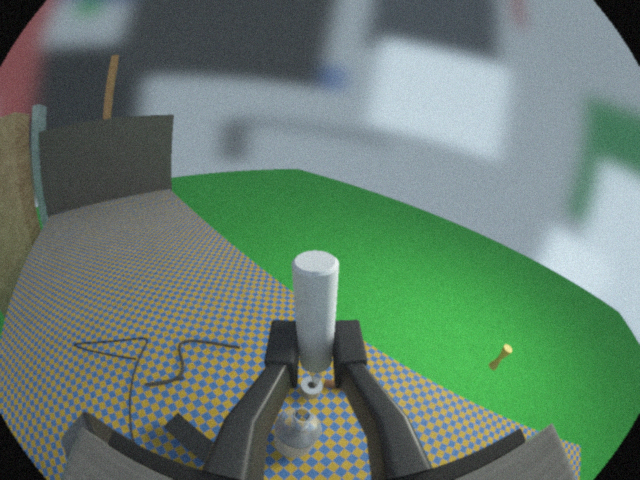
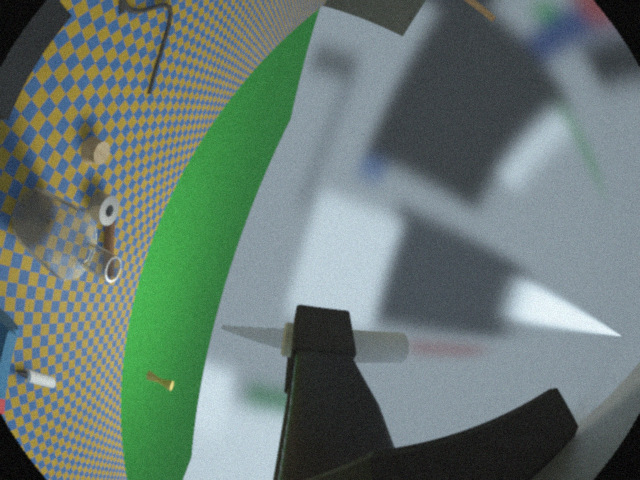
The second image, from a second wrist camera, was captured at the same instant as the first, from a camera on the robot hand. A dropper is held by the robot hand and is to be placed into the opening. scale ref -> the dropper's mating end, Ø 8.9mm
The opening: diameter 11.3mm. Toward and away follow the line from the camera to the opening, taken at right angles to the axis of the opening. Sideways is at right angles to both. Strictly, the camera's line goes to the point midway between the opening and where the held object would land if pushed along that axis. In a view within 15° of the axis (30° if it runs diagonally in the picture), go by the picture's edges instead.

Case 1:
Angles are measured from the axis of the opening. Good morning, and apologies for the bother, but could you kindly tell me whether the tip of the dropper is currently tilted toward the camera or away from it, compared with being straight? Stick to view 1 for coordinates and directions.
Away
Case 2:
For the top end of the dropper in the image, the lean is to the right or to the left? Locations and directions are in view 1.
left
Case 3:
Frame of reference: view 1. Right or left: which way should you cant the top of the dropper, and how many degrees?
Right, 8.4 degrees
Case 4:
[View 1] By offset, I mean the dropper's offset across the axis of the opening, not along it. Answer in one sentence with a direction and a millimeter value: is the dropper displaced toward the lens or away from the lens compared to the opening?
It is displaced 4.5 mm toward the lens.
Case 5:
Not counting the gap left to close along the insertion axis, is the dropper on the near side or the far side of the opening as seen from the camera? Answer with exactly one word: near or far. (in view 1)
near
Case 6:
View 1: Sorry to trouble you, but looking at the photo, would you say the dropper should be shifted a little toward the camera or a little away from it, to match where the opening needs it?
away
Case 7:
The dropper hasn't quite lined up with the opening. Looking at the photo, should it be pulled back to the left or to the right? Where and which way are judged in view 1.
It should be pulled back to the left.
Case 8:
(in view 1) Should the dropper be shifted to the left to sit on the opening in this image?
Yes
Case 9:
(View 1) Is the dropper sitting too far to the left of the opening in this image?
No
